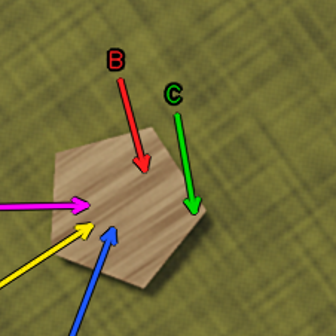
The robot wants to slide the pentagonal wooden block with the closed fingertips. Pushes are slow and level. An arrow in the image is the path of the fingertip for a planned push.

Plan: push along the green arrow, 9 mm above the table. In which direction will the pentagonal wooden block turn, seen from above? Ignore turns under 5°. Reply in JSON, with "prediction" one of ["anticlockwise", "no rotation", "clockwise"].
{"prediction": "clockwise"}
